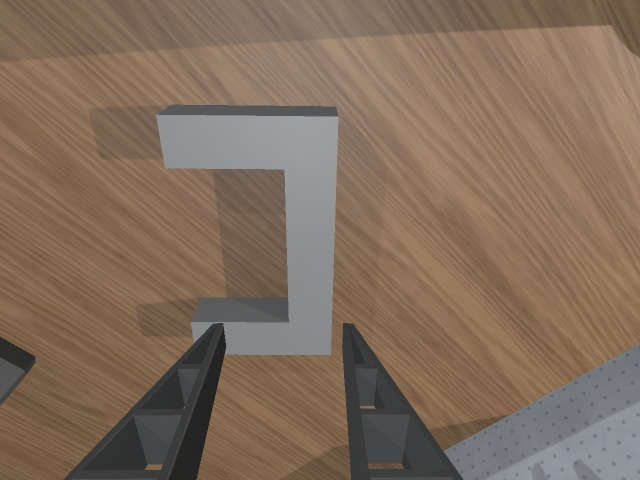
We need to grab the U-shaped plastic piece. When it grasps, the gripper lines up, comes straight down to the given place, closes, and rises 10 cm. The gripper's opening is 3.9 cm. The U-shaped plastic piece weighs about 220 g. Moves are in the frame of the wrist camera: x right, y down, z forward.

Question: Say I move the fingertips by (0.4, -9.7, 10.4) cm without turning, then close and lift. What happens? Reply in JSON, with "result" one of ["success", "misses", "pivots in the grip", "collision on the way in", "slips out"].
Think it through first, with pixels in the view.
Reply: Open fingertips: (272, 127) and (340, 127)
Their height above the table: 0.6 cm
Way in: a finger hits the U-shaped plastic piece at (262, 127).
Answer: {"result": "collision on the way in"}

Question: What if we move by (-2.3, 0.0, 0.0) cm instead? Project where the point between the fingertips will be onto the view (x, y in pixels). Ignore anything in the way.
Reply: (214, 335)

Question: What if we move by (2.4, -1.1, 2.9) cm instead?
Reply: (348, 291)
